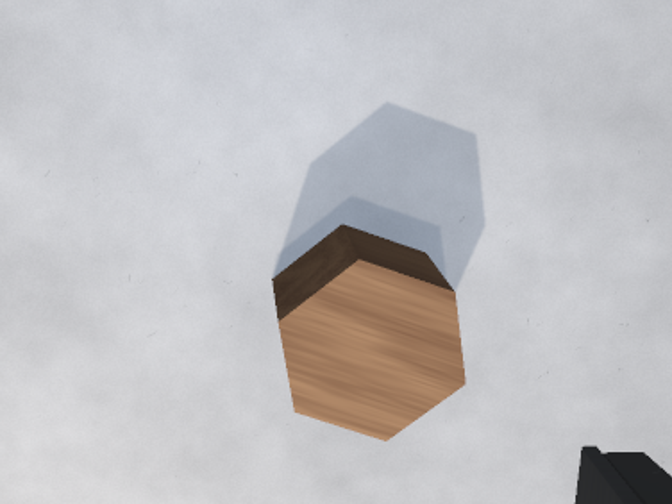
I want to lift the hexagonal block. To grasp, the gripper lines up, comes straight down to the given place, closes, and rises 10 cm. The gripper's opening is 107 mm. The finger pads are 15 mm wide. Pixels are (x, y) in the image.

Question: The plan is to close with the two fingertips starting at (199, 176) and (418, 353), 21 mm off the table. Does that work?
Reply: No.
